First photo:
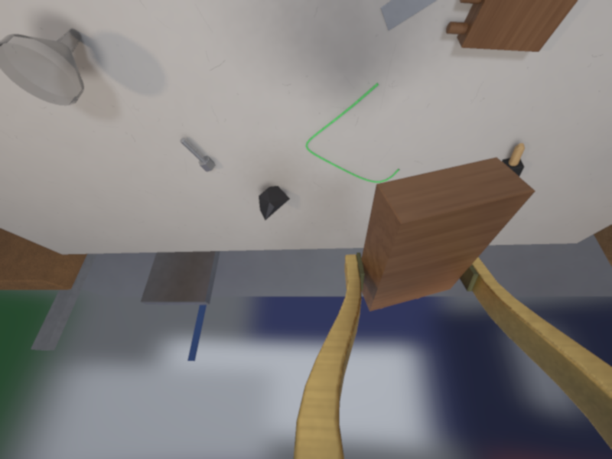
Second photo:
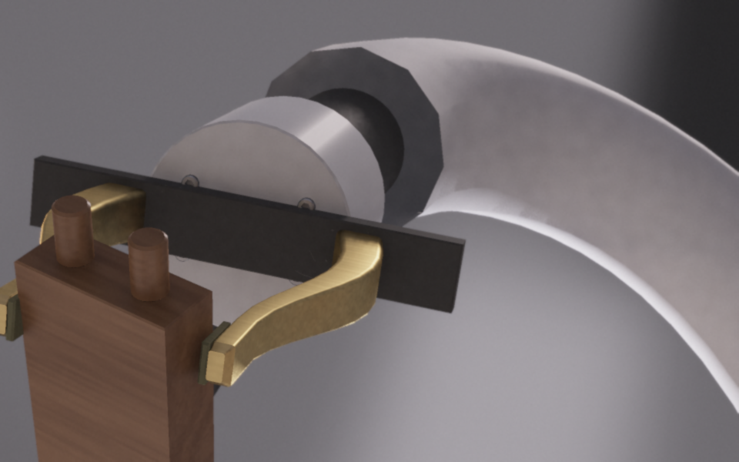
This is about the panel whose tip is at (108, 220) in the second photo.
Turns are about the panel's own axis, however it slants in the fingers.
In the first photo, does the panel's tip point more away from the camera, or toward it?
away
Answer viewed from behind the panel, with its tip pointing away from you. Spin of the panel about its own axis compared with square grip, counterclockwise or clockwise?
counterclockwise
